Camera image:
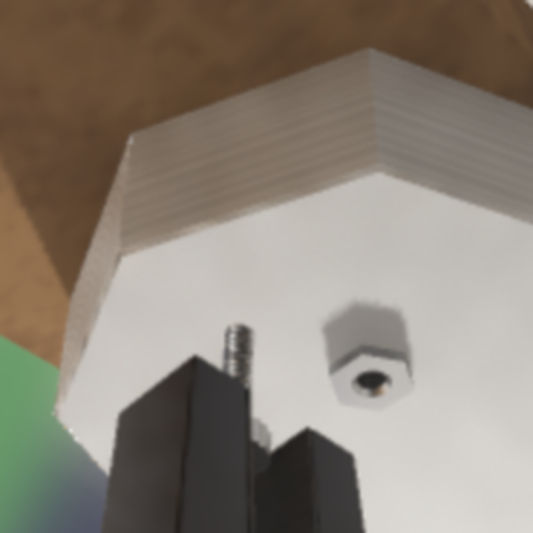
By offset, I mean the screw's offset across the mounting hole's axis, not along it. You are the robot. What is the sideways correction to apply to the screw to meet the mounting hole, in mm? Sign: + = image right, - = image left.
+18.1 mm
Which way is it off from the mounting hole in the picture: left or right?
Left
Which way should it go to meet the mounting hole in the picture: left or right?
Right
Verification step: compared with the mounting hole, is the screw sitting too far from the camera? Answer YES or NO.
NO
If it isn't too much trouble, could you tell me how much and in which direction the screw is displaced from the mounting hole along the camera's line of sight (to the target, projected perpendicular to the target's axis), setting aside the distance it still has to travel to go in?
17.3 mm toward the camera
